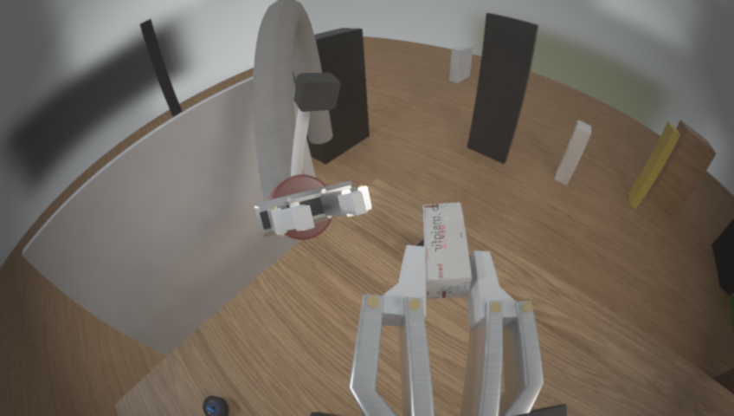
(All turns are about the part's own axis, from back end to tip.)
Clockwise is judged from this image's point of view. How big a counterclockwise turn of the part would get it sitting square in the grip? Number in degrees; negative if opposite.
-14
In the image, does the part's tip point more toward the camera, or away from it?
Away
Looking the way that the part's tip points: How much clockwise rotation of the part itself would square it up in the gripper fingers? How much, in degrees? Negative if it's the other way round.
14
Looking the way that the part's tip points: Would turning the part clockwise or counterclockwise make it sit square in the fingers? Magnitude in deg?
14 degrees clockwise
